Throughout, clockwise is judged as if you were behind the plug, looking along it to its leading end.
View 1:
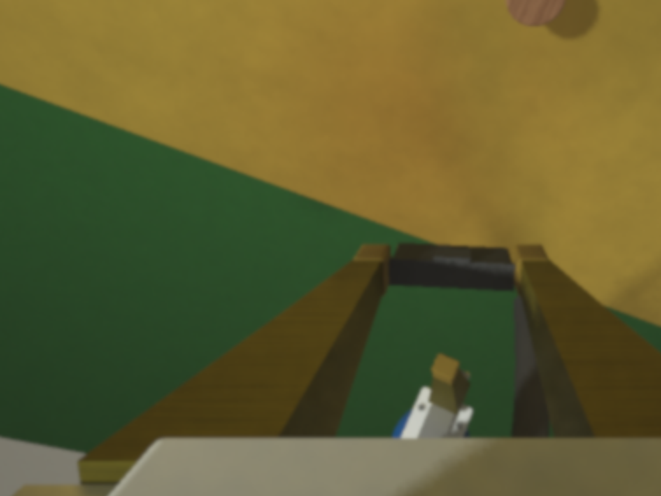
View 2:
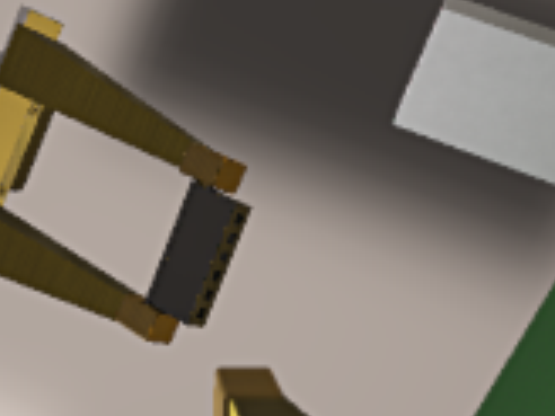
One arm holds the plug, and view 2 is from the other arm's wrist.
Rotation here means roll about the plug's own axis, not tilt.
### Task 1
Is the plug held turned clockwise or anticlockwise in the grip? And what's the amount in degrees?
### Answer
3° clockwise
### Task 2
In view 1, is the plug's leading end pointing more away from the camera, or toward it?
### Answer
Away
